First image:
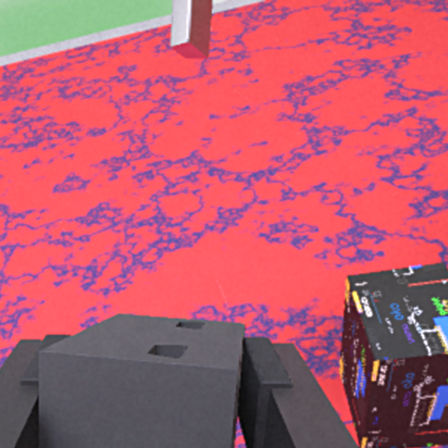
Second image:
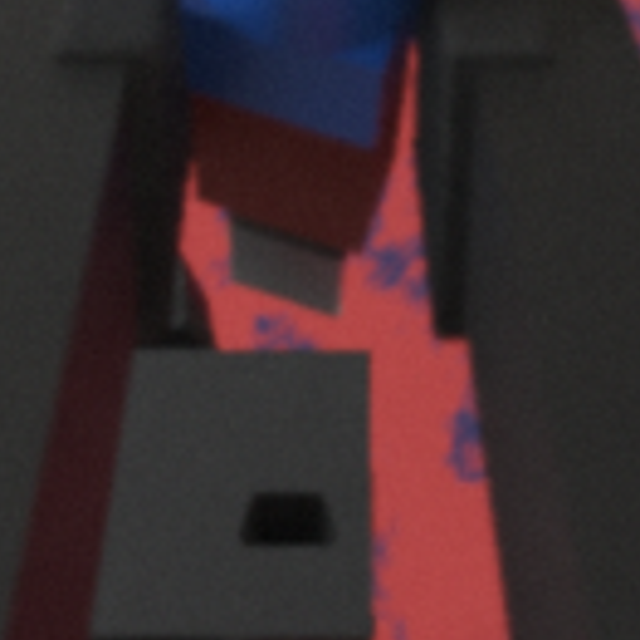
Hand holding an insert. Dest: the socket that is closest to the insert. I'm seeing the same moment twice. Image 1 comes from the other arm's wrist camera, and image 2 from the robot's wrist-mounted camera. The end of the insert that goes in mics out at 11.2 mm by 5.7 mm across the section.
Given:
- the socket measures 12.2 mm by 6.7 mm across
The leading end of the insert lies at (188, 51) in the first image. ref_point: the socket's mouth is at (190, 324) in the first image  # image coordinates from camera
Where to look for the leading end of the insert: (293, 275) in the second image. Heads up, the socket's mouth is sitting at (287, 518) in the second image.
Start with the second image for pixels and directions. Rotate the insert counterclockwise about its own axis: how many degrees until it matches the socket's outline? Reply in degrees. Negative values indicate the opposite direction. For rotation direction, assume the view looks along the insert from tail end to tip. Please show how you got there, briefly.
Across its tip, its midline runs from (241, 258) to (344, 293)
Matched to the socket, that would run from (238, 275) to (347, 276)
So it's rolled about 19° clockwise
Answer: +19

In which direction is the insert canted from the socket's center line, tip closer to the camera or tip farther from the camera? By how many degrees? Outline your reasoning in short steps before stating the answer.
If it were straight, the insert would be seen about 24° from end-on
It's seen about 23° from end-on
Its tail end leans 24 - 23 = 1° closer to the camera, so its tip points farther from the camera
Answer: farther, 1°

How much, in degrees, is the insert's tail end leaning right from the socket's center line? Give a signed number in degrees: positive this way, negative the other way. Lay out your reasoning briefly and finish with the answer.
Tip at (293, 275)
30 mm back along its center line: (299, 123)
If it were straight, that would be at (295, 121)
The difference has a component of 3.8 px right
At about 12.42 px/mm, that's 3.8 / 12.42 = 0.3 mm
Its tail end leans asin(0.3 / 30) = 1° that way, so its tip points left
Answer: +1

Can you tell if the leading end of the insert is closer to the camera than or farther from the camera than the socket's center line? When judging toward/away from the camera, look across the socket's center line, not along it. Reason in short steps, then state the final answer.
The second image: tip at (293, 275), socket at (287, 518)
The first image: tip at (188, 51), socket at (190, 324)
Let g be the gap along the axis, d the offset away from the second image's camera, and s the offset to the right in the second image
s ≈ 0.1 mm
In the second image it looks 21.8 mm out along the axis: 0.28 g + 0.96 d = 21.8
In the first image it looks 62.4 mm out along the axis: 0.99 g + 0.02 d + 0.16 s = 62.4
Solving: g = 62.9 mm, d = 4.4 mm
Answer: farther
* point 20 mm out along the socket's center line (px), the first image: (195, 245)
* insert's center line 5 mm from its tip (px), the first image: (190, 27)
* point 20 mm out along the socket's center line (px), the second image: (288, 467)
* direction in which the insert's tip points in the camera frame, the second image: [-0.05, 0.56, 0.83]
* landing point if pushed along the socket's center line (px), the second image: (289, 482)
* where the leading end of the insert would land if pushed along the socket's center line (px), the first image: (173, 323)
